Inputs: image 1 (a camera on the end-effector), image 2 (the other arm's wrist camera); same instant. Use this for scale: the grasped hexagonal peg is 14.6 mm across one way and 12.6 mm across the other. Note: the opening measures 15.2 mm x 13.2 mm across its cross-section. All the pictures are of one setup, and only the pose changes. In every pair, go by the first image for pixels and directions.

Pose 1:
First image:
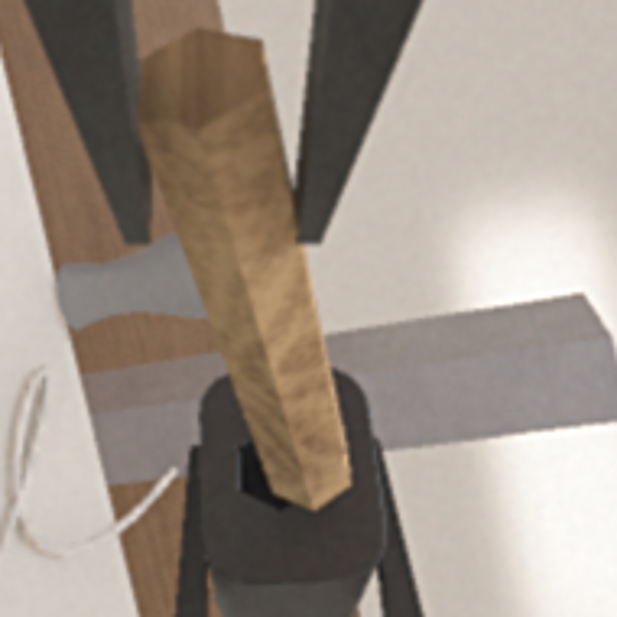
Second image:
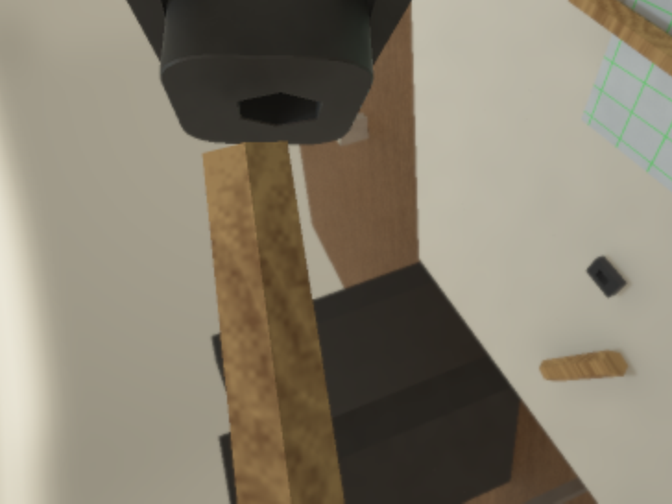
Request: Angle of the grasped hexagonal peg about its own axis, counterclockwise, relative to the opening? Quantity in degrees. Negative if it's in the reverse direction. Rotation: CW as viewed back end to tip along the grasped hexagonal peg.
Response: -0.1

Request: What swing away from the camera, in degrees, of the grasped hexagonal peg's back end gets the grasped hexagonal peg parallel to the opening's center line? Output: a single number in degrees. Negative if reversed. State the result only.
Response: -4.6

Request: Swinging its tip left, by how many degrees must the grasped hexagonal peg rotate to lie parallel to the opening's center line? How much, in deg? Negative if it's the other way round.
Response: +10.0

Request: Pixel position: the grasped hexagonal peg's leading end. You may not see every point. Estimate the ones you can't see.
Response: (309, 467)

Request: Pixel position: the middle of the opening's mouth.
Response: (276, 466)

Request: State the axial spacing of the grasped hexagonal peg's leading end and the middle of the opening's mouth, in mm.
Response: 7.9

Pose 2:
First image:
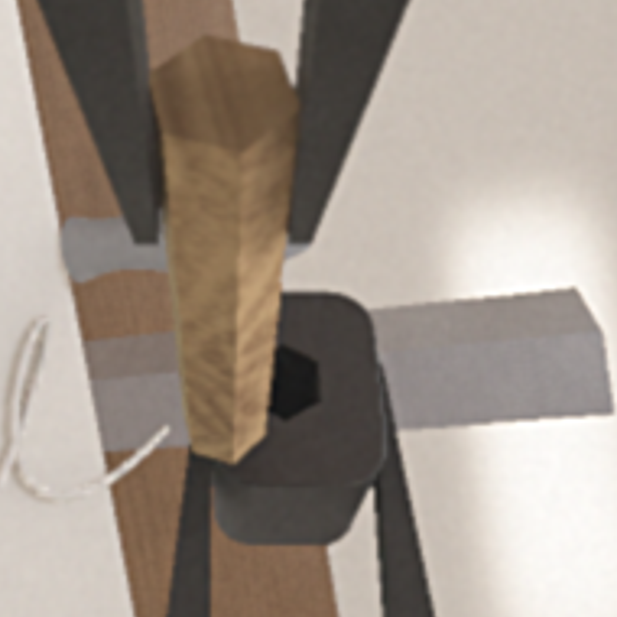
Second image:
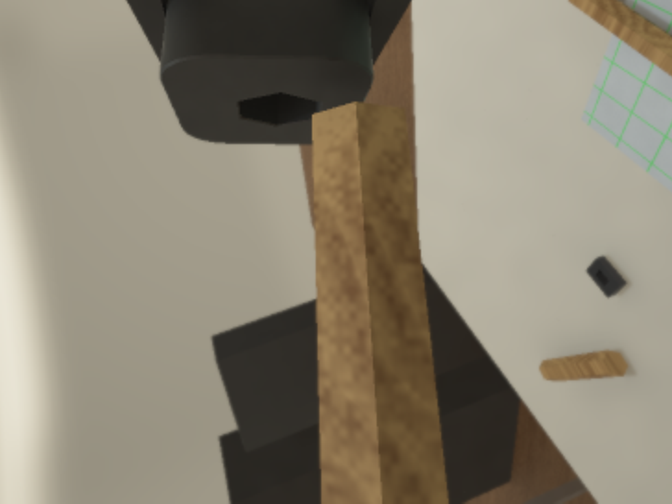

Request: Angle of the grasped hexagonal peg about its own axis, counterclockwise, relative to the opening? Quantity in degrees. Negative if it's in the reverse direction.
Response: +13.5

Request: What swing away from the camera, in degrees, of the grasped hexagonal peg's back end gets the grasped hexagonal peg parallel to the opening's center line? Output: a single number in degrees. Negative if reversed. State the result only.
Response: 0.0

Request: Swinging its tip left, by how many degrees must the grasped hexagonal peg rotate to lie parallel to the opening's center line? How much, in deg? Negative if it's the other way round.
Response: 0.0

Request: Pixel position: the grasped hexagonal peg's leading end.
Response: (223, 423)

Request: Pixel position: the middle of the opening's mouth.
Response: (283, 380)

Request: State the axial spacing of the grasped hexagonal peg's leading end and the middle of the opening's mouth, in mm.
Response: 5.1

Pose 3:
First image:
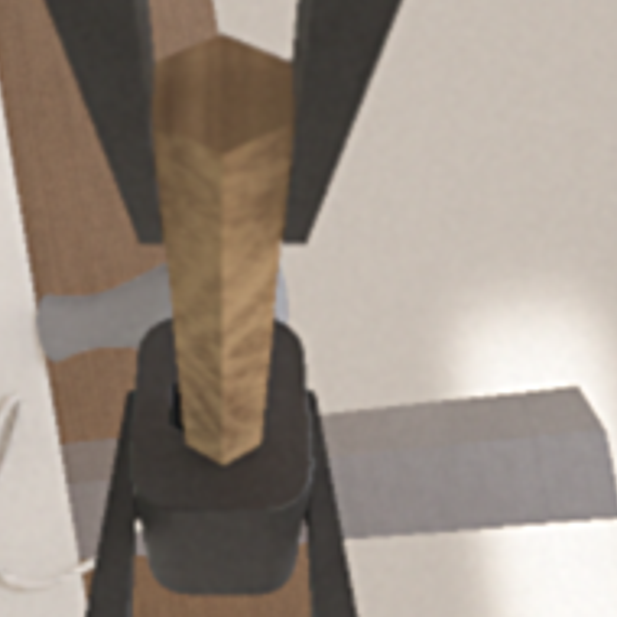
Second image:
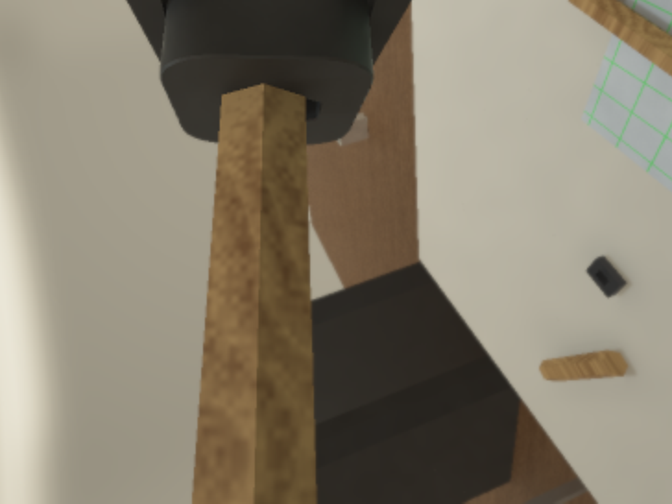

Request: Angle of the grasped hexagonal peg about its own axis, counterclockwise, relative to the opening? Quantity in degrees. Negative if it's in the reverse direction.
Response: 0.0

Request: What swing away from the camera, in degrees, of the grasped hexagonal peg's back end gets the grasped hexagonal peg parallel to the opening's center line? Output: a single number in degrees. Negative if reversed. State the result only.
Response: +6.8

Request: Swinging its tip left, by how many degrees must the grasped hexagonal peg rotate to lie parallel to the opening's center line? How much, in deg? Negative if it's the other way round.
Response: 0.0

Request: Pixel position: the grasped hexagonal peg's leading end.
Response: (223, 423)

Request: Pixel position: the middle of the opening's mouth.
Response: (208, 404)

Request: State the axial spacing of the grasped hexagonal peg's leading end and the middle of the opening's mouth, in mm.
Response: 1.0

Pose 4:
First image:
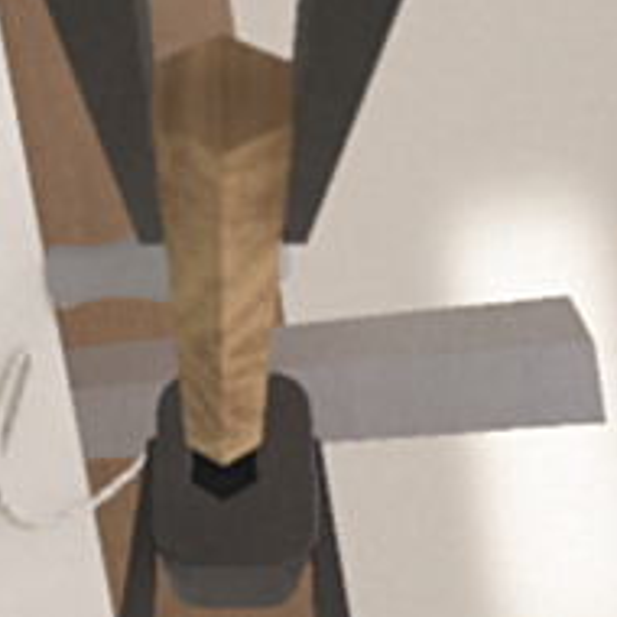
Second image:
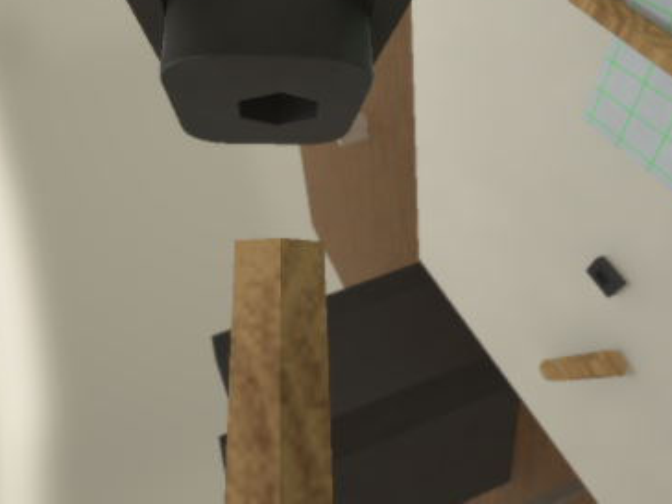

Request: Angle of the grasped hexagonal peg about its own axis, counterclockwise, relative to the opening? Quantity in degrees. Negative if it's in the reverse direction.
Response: 0.0

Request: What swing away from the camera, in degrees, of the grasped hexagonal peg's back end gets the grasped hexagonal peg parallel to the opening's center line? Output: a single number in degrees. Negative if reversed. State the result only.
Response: 0.0

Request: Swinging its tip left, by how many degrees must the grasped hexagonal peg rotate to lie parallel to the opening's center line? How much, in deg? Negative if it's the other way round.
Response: 0.0

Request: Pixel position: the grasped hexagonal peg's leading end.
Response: (223, 423)

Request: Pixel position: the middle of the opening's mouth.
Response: (223, 461)

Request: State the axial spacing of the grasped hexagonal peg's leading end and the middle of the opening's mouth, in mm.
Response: 21.1

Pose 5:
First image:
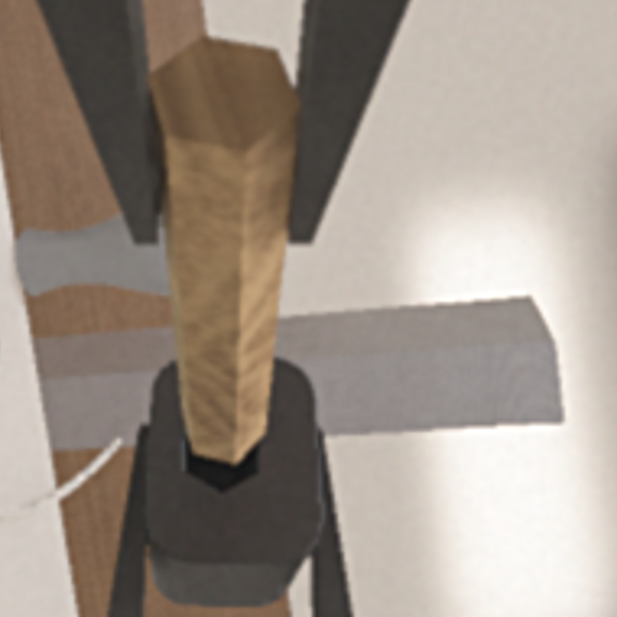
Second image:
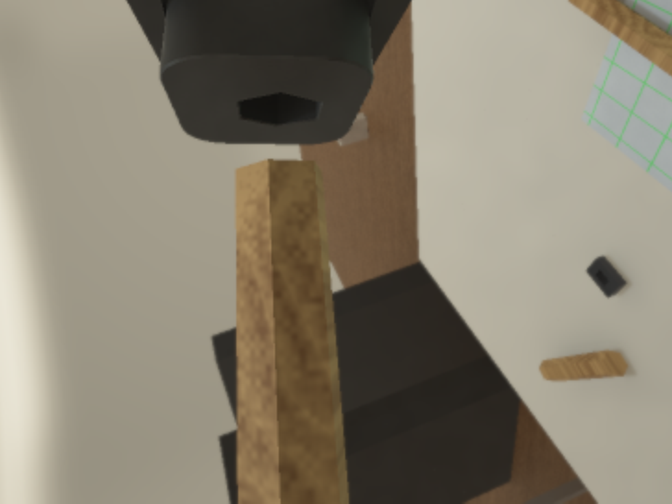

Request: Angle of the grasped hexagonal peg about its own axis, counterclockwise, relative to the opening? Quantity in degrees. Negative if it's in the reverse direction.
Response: +15.6

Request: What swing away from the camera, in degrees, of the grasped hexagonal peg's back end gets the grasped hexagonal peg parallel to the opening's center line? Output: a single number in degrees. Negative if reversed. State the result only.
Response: +0.1

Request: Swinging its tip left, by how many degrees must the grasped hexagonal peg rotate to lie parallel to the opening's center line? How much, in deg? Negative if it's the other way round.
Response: +2.8

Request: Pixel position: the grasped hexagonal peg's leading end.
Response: (223, 423)

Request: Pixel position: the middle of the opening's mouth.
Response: (221, 450)

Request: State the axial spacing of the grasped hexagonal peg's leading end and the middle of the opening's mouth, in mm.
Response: 9.5
